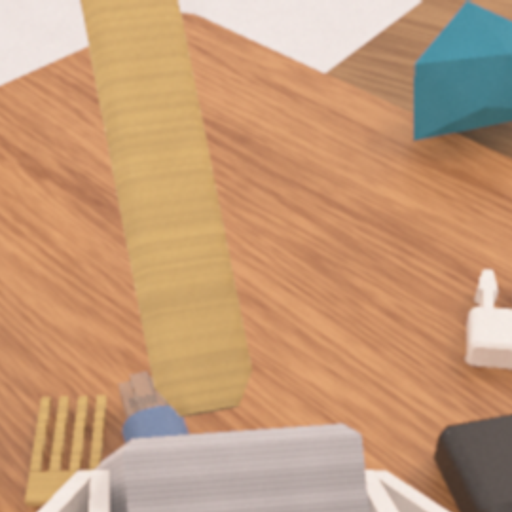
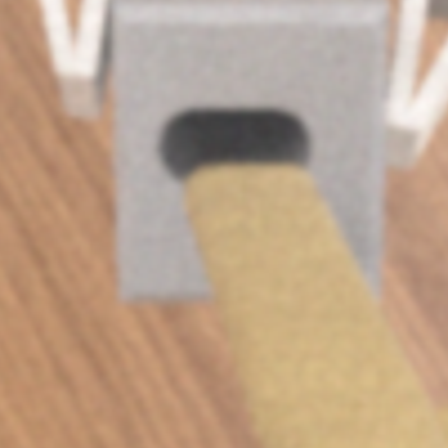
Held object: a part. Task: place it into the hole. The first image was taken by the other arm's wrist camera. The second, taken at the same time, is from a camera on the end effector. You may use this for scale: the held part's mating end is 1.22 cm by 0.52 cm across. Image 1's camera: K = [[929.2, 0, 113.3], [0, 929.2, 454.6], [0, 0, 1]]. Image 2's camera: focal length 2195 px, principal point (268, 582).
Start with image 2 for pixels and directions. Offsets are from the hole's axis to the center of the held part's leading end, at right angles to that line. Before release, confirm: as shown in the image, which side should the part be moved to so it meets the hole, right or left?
Left
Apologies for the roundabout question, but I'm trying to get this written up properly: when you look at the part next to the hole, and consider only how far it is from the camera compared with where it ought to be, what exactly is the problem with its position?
It's too far from the camera
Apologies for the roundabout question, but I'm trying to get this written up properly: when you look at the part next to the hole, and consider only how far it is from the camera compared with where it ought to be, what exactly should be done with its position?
Move it closer to the camera
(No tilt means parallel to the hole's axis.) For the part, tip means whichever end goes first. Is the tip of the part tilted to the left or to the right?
The tip is tilted to the left.
